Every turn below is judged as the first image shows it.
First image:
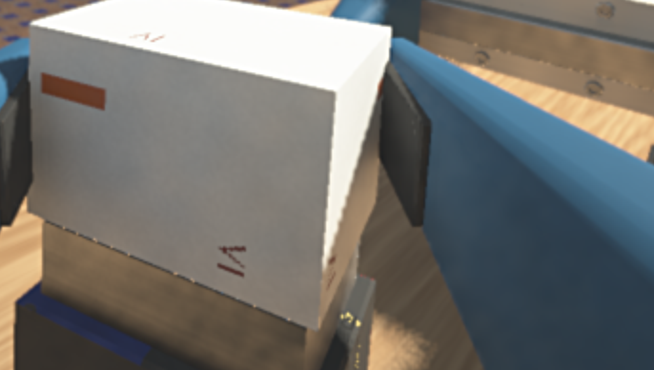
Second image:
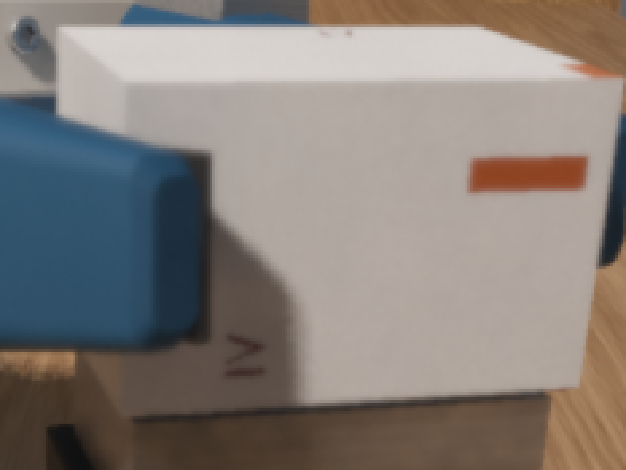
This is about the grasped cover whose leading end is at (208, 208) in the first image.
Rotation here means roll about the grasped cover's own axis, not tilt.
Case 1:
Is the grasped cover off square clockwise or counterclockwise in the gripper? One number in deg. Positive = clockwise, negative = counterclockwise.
27
